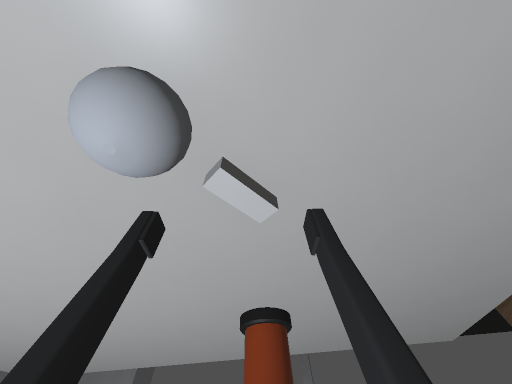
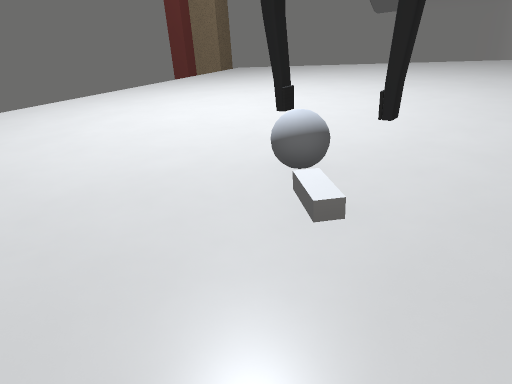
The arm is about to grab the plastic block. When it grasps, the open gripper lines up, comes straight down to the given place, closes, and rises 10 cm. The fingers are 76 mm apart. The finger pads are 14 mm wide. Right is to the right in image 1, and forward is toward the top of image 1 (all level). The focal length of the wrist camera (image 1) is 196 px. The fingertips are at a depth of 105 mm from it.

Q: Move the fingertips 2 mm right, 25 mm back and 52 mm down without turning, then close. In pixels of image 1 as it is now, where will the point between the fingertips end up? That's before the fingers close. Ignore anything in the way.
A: (242, 194)

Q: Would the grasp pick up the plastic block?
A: Yes

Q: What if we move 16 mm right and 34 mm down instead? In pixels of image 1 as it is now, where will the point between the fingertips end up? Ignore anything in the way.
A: (261, 181)
